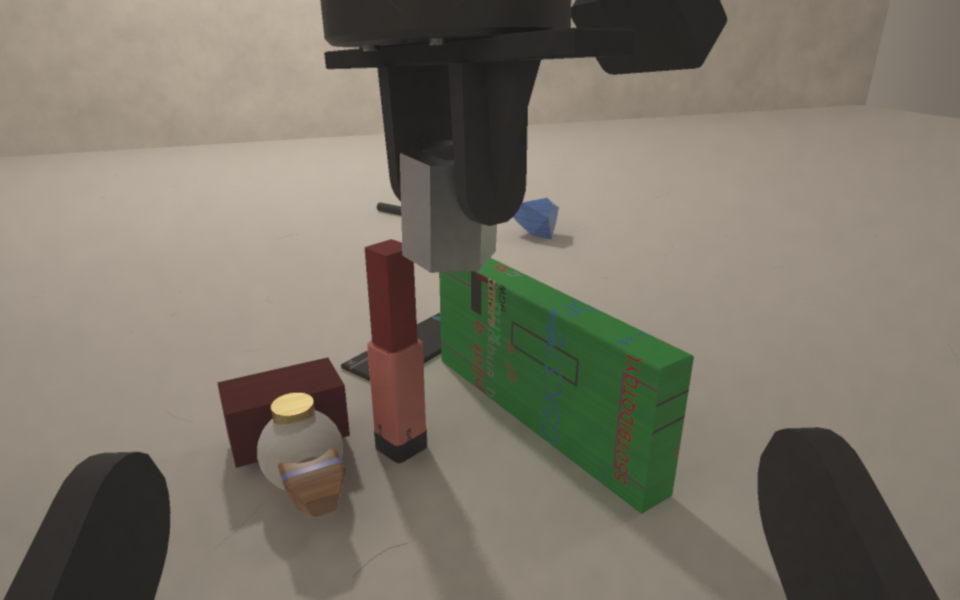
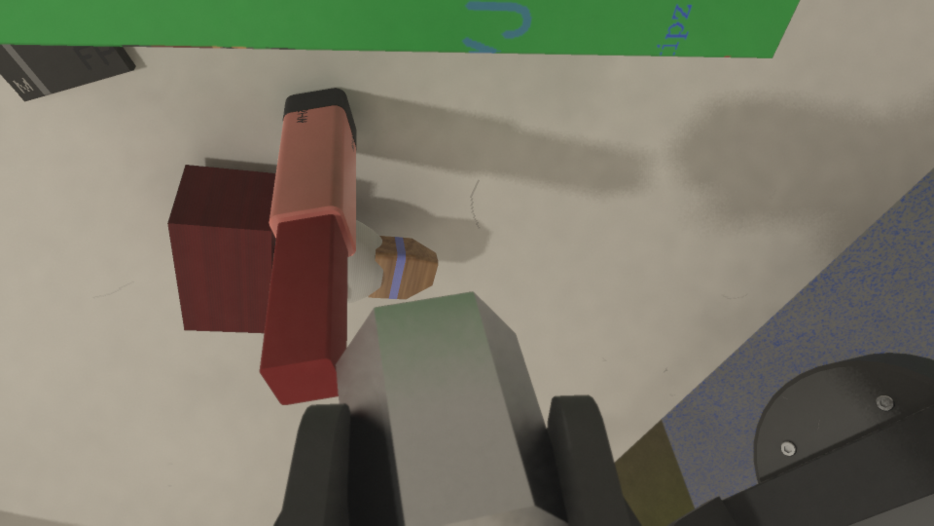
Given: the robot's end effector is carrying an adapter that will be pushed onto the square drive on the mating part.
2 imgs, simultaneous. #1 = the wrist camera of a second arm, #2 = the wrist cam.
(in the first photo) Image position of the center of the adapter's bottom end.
(449, 254)
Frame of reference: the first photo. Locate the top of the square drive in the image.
(388, 247)
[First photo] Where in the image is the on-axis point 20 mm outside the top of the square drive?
(385, 191)
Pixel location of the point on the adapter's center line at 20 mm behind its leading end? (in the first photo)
(450, 197)
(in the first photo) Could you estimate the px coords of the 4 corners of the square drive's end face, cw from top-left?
(363, 247), (391, 238), (414, 246), (386, 255)
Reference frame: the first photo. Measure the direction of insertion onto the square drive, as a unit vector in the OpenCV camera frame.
[0.00, 0.91, 0.41]
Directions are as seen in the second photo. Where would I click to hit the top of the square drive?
(304, 382)
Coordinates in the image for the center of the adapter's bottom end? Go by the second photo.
(427, 347)
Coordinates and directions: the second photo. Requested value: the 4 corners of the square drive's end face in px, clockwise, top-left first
(257, 369), (329, 357), (347, 395), (281, 406)
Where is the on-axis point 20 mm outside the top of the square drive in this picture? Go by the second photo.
(297, 489)
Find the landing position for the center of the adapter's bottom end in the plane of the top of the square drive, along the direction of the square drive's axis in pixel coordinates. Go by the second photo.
(426, 340)
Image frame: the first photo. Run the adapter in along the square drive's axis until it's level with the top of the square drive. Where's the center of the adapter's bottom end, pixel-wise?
(449, 258)
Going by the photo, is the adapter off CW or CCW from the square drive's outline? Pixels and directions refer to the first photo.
It's off 7° CW.
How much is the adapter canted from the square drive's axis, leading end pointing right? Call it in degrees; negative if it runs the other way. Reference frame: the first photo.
-2
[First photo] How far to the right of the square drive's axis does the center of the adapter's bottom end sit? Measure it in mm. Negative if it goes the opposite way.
21
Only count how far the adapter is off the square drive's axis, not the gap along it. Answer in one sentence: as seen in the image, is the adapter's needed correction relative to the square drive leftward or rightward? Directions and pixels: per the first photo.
Its needed correction is leftward.
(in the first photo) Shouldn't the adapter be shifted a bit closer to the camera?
No
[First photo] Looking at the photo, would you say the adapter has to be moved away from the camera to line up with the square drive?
Yes
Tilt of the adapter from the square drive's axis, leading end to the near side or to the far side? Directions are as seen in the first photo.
Far side
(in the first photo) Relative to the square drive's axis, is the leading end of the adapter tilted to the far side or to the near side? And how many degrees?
5 deg to the far side
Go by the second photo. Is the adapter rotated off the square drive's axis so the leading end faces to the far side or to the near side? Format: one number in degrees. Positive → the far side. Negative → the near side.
-1
